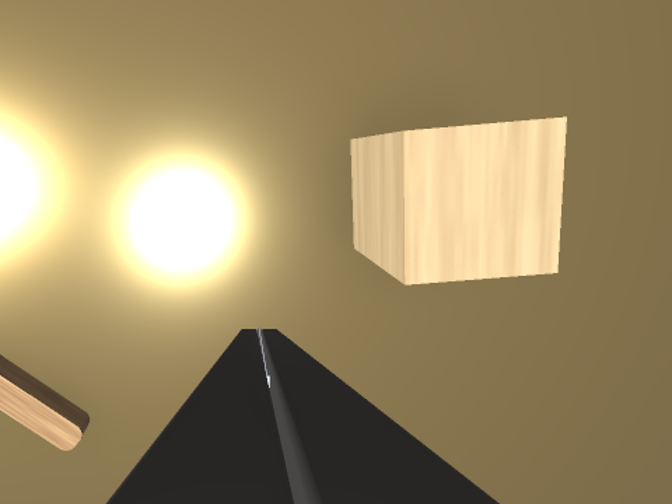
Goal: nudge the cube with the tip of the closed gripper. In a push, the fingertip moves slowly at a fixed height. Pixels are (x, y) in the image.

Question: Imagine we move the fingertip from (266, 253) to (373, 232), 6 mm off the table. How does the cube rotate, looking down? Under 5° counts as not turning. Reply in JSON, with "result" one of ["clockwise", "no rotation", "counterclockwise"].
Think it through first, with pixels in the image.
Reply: In the image, it goes mostly right.
The center of mass is at (438, 196). Projected to the push's height, it's at (412, 191).
The push's line passes below the center of mass.
Pushing right, below the center of mass, turns it counterclockwise.
Answer: {"result": "counterclockwise"}
